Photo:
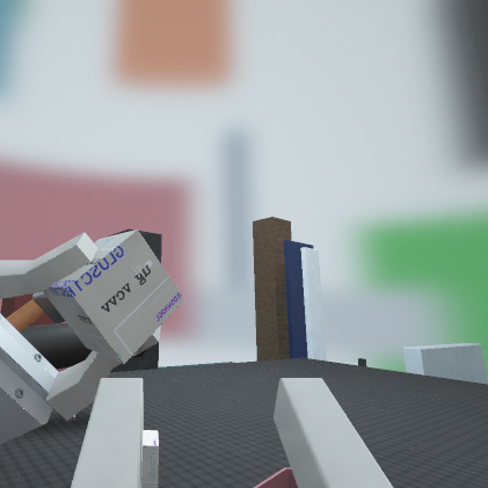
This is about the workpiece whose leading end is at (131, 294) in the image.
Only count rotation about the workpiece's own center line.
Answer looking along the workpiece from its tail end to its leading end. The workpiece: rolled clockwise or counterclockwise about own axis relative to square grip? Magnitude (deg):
Counterclockwise, 5.2 deg
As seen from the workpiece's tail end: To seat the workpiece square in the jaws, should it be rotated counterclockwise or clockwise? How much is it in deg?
Clockwise, 5.2 deg
